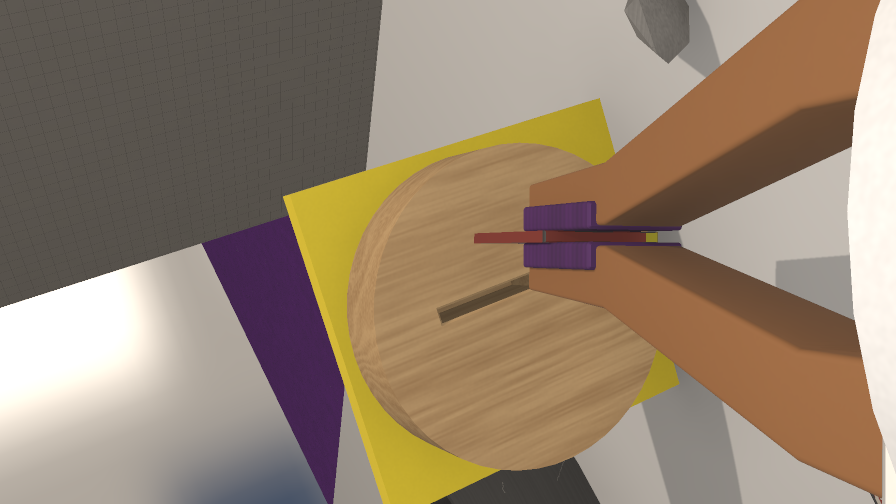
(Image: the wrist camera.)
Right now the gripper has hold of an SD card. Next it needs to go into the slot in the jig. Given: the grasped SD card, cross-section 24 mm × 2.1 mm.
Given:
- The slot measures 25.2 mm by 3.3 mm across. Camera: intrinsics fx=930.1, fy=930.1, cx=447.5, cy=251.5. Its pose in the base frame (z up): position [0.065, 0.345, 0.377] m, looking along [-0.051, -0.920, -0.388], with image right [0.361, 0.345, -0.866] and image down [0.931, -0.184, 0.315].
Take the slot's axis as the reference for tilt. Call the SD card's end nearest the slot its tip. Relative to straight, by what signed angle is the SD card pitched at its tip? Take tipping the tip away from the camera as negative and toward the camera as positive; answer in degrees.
-2°

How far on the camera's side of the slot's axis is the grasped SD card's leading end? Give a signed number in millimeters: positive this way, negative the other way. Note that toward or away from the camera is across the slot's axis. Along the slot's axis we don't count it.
-2.0

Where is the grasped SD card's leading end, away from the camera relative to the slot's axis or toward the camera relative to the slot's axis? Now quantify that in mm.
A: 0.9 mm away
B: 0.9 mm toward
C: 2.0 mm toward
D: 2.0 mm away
D

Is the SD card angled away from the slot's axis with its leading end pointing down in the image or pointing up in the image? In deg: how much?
1° up

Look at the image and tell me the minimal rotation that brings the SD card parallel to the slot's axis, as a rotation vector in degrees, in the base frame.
[-2, 0, 0]

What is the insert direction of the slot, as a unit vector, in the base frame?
[-0.19, -0.98, 0.00]

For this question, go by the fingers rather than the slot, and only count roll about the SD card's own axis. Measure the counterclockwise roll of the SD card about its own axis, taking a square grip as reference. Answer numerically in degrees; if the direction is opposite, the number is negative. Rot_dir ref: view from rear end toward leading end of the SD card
0

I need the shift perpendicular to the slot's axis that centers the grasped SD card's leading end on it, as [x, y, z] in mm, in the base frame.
[11.4, -2.2, 6.3]

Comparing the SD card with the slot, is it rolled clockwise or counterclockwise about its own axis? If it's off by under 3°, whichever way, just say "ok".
Clockwise

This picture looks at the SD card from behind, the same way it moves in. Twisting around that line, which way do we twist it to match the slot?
Counterclockwise.

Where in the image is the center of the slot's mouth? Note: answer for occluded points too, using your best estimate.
[489, 297]

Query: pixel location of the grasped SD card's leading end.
[524, 238]

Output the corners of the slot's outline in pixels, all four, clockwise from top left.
[438, 309], [533, 272], [537, 286], [443, 323]

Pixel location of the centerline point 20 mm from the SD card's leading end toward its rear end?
[570, 237]

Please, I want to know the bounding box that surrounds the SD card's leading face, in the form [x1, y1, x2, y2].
[473, 233, 573, 244]

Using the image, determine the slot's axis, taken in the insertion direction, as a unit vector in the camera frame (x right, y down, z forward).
[-0.41, 0.01, 0.91]

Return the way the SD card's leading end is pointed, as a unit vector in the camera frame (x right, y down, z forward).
[-0.37, 0.00, 0.93]

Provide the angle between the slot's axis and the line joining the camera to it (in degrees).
27

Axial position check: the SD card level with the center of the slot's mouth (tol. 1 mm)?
No

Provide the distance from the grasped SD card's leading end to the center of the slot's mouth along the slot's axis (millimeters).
12.5

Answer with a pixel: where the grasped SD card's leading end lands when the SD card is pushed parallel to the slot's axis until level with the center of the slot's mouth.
[498, 240]
